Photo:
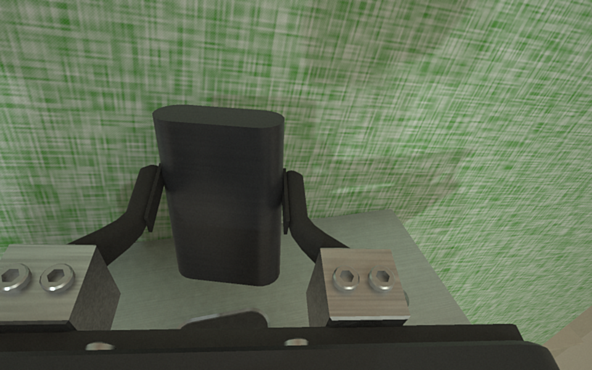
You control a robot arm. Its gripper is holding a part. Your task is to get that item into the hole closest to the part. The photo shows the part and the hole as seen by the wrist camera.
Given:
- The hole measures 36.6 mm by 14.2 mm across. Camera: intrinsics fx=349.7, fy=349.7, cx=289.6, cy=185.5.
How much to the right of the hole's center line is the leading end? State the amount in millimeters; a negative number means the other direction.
3.9
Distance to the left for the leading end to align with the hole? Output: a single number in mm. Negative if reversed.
3.9
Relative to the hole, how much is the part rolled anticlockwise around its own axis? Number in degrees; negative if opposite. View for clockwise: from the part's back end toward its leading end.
-22
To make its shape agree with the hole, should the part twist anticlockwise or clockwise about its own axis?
anticlockwise
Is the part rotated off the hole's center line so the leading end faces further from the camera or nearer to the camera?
nearer
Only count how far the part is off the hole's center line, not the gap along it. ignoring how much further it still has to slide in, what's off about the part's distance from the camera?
it's too far
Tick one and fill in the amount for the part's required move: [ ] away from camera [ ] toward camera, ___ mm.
Toward camera, 6.2 mm
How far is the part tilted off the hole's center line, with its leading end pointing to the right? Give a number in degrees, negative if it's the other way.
1
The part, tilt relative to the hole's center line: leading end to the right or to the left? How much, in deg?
1° right
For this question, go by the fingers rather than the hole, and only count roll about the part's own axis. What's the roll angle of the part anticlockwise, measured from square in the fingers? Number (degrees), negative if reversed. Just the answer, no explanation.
-11
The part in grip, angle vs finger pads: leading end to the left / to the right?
right
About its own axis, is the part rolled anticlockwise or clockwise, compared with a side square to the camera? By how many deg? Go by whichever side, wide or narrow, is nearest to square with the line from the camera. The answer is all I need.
17° clockwise
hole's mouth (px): (222, 331)
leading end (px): (229, 268)
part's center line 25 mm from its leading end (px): (225, 210)
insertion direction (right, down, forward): [-0.08, 0.77, 0.63]
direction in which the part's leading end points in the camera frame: [-0.04, 0.86, 0.51]
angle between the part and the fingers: 106°
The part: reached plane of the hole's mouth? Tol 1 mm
no
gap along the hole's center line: 31.5 mm
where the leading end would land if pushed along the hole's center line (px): (231, 315)
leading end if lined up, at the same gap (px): (218, 284)
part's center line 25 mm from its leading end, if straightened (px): (226, 218)
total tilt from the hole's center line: 9°
